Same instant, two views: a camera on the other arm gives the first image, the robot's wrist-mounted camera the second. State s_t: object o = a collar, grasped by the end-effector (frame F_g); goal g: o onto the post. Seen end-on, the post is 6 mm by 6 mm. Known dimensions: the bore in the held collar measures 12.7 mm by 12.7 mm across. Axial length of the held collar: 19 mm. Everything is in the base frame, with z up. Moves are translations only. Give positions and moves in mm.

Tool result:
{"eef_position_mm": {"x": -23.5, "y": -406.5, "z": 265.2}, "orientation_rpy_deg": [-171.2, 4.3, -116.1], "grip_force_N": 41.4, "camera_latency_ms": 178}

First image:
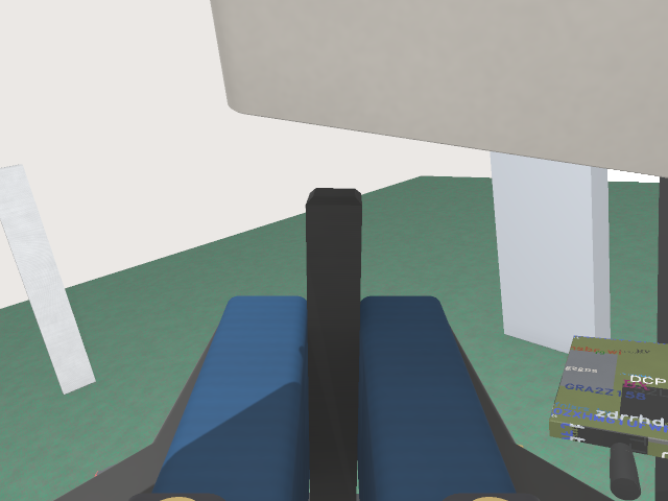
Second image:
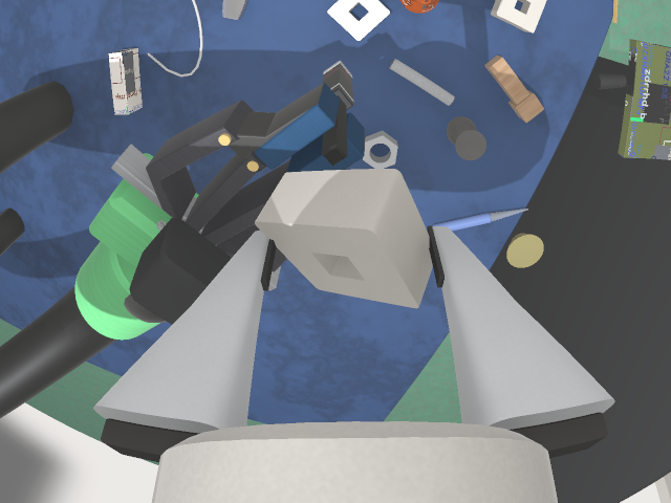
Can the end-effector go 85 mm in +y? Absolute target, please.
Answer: {"x": -23.5, "y": -321.5, "z": 265.2}
